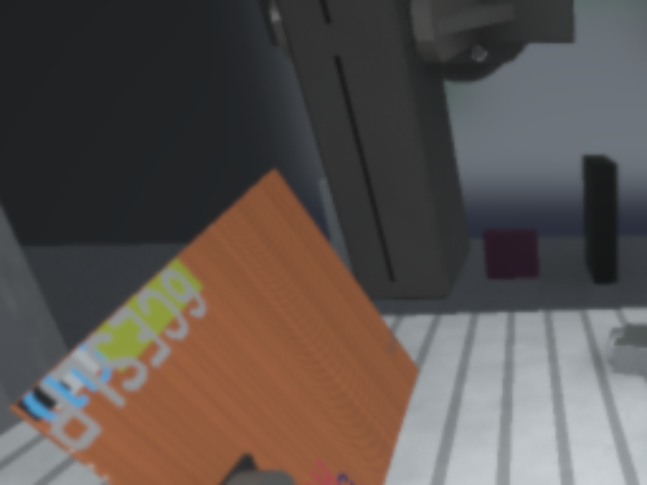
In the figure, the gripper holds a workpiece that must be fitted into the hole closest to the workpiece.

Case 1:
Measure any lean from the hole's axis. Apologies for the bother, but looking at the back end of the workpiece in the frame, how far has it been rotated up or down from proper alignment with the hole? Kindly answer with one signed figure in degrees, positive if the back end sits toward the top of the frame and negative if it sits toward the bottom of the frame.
-2.6°

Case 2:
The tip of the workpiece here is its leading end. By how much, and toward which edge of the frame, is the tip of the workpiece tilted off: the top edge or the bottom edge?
2.6° toward the top edge

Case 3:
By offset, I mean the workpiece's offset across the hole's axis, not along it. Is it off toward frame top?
No

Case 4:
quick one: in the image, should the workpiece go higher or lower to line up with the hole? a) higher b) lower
a

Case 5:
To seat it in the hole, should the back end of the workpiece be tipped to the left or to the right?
left

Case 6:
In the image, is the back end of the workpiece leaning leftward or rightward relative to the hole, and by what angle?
Rightward, 3.0°

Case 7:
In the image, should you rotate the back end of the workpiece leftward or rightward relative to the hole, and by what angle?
Leftward, 3.0°

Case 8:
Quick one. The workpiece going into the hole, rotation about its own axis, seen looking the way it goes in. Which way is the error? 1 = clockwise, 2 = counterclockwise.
2

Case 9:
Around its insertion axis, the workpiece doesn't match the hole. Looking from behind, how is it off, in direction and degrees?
Counter-clockwise by 20.4°

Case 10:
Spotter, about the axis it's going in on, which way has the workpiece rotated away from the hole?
Counterclockwise

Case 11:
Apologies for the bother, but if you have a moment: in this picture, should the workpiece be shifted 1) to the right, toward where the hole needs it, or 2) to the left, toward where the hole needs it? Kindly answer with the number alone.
2
